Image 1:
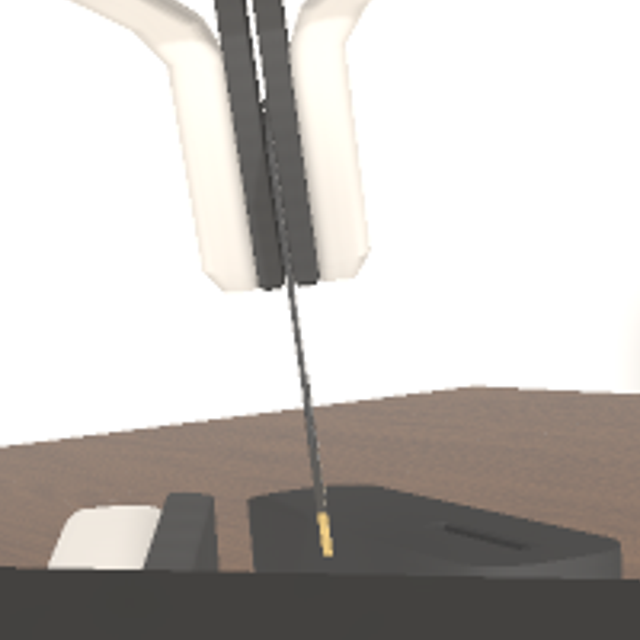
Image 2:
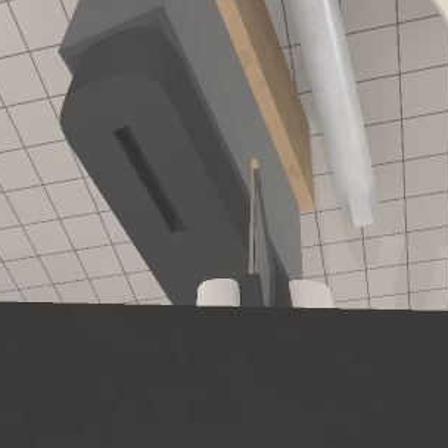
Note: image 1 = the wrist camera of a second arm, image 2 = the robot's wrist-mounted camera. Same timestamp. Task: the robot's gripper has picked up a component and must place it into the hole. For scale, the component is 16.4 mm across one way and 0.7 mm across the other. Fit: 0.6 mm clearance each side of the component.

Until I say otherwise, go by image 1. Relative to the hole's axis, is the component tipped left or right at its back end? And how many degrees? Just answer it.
Left, 2 degrees

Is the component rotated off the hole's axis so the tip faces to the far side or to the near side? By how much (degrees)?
Far side, 17 degrees

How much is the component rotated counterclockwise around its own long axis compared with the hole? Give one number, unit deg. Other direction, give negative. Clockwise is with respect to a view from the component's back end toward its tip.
-22

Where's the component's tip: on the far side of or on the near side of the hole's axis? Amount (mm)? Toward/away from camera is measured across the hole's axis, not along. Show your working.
Image 1: tip at (323, 513), hole at (480, 534)
Image 2: tip at (253, 219), hole at (151, 185)
Let g be the gap along the axis, d the offset away from image 1's camera, and s the offset to the right in image 1
s ≈ -13.8 mm
In image 1 it looks 2.9 mm out along the axis: 0.99 g + 0.17 d + 0.01 s = 2.9
In image 2 it looks 1.9 mm out along the axis: 0.59 g + 0.8 d + 0.14 s = 1.9
Solving: g = 2.6 mm, d = 2.9 mm
Answer: Far side, 2.9 mm
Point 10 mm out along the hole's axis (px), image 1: (472, 421)
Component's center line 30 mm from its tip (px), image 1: (275, 178)
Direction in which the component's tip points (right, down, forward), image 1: [0.09, 0.84, 0.53]
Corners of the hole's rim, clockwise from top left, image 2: (113, 133), (127, 127), (185, 231), (173, 235)
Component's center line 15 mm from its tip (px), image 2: (258, 266)
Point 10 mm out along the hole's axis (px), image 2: (143, 232)
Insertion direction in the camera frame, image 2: [0.07, -0.74, 0.66]
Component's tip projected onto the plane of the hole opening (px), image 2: (253, 208)
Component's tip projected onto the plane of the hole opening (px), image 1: (325, 541)
